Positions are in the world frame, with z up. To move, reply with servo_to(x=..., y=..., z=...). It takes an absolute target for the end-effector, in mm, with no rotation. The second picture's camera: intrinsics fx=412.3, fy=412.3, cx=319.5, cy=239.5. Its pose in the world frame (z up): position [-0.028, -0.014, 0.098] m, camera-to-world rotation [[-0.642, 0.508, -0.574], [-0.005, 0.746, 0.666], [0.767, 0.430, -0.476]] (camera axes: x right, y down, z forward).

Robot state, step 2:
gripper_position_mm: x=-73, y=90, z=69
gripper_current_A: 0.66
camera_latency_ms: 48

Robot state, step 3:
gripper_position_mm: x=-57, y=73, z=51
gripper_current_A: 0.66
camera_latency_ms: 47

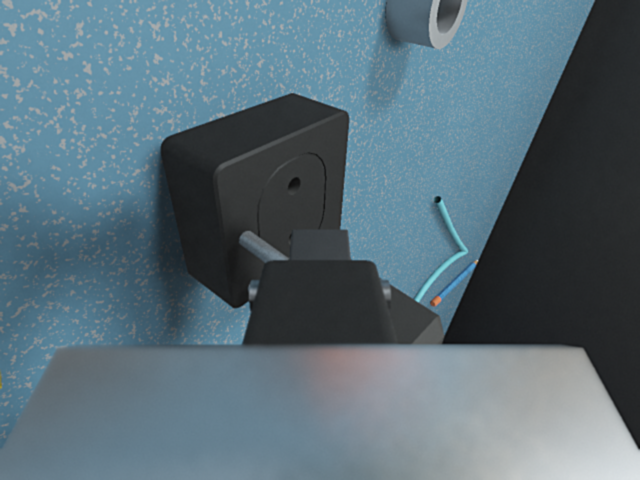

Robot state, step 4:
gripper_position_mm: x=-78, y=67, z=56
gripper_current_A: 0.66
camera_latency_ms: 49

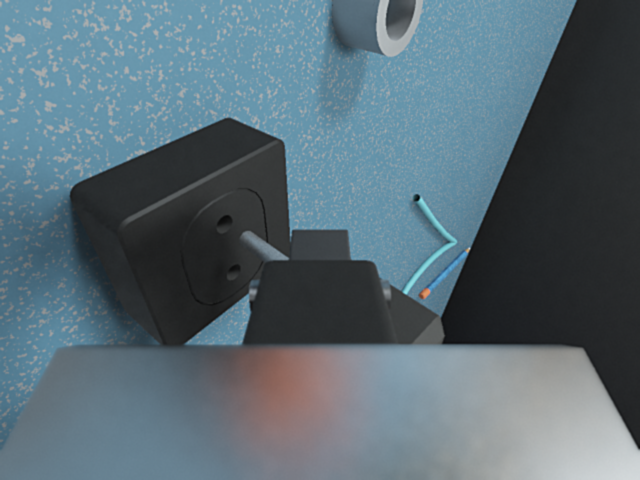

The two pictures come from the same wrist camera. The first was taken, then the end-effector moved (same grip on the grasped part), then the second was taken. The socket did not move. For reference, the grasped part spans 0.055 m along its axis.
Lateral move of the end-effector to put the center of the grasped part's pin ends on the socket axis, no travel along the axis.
servo_to(x=-79, y=68, z=56)
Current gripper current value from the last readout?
0.66 A
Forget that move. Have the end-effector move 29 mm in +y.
servo_to(x=-78, y=96, z=56)
